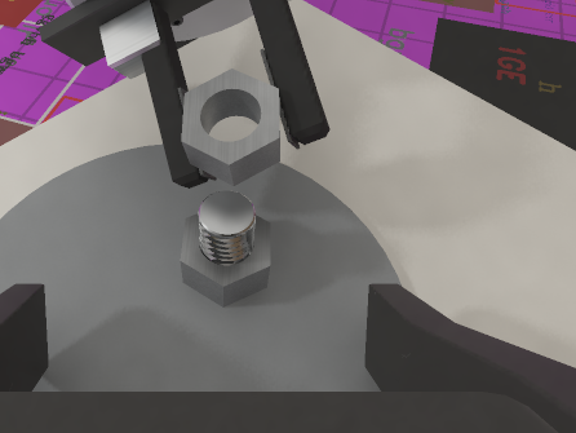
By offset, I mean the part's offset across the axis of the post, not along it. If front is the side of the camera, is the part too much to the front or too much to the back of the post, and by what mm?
Too much to the back, 23 mm.
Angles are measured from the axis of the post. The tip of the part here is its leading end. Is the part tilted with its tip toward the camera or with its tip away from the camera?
It's tilted 15° with its tip away from the camera.
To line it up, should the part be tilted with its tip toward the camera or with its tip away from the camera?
Tilt it 15° with its tip toward the camera.
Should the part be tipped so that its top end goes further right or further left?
right
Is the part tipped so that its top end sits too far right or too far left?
left
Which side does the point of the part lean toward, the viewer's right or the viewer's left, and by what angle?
The viewer's right, 6°
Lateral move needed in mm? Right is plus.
-2 mm
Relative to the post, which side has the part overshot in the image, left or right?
Right
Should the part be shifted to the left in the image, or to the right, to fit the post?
It should be shifted to the left.
